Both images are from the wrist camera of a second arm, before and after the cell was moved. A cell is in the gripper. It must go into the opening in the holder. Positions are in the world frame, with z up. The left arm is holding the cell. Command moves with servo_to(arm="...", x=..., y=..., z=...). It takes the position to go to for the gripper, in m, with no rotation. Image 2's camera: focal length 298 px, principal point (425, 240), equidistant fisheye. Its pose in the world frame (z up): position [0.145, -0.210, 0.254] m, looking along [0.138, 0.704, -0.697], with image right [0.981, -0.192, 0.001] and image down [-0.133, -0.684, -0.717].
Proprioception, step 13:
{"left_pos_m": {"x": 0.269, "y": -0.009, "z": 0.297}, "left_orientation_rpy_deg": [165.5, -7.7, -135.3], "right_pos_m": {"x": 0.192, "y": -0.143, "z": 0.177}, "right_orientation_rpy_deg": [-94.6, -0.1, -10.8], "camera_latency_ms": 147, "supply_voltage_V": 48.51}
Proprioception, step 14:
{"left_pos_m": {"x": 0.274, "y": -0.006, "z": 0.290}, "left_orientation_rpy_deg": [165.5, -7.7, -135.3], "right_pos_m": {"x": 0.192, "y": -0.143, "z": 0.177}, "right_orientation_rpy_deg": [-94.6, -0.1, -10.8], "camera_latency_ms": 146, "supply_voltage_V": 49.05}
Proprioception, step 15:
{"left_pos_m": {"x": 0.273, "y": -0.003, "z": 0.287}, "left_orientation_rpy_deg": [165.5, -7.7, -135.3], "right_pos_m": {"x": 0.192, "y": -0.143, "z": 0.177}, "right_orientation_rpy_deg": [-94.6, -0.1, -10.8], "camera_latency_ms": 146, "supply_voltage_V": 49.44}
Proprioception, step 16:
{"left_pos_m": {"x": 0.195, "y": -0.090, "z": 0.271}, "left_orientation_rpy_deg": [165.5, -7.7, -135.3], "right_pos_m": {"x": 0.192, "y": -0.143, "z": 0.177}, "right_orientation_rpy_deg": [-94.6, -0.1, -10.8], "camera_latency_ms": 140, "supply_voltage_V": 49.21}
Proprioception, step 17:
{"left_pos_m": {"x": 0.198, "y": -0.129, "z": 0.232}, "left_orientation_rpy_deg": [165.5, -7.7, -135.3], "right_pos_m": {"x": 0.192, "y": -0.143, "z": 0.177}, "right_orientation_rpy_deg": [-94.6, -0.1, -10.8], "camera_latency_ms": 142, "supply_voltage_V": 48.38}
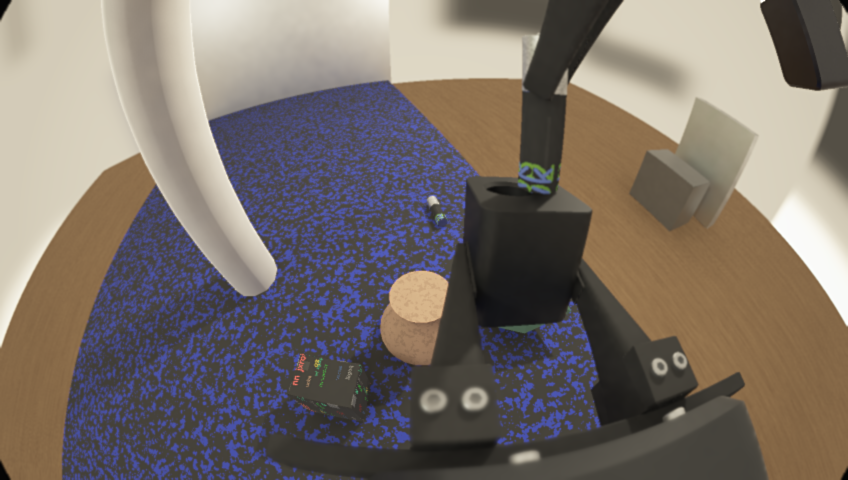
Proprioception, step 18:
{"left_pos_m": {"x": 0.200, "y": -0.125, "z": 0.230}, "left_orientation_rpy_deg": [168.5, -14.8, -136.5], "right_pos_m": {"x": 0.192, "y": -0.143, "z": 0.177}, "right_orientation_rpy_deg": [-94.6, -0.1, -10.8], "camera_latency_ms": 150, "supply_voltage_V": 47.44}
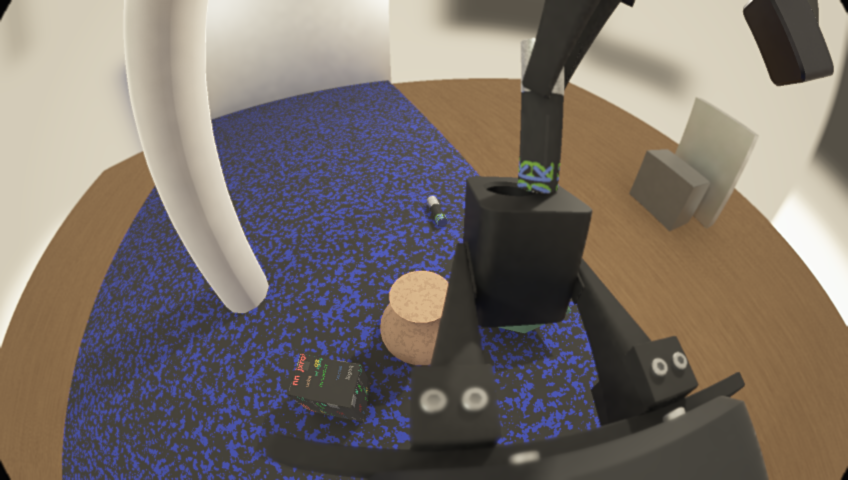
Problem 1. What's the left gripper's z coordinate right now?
0.230 m
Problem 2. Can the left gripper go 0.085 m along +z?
servo_to(arm="left", x=0.200, y=-0.125, z=0.315)
